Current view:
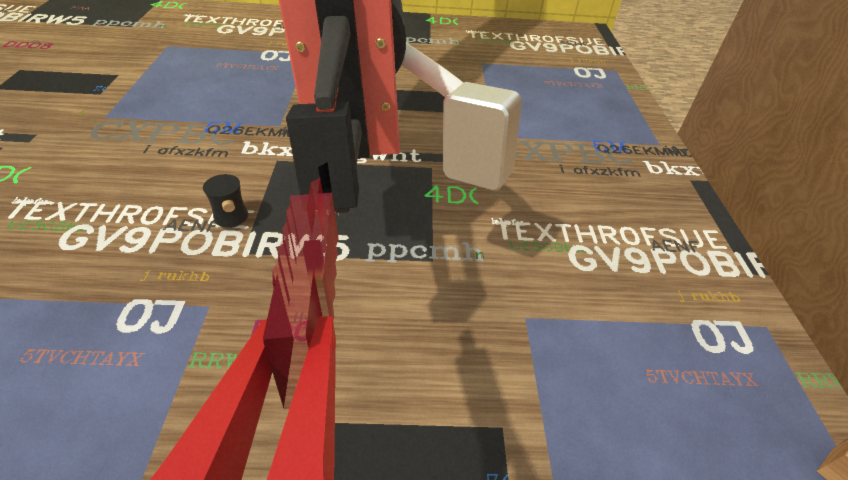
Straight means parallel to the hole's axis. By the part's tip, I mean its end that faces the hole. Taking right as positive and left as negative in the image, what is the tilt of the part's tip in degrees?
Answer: -3.4°
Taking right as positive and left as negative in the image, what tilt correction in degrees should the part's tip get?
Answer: 3.4°
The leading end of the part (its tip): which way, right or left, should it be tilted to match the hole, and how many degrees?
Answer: Right, 3.4°
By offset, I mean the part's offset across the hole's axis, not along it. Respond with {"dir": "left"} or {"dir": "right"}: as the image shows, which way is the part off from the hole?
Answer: {"dir": "left"}
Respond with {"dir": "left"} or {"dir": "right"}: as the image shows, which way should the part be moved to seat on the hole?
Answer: {"dir": "right"}
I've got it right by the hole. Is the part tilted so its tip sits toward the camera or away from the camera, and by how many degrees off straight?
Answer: Tip toward the camera, 1.6°
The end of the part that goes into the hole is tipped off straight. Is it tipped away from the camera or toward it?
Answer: toward
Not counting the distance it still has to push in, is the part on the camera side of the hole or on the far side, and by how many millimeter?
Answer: On the camera side, 2.4 mm.
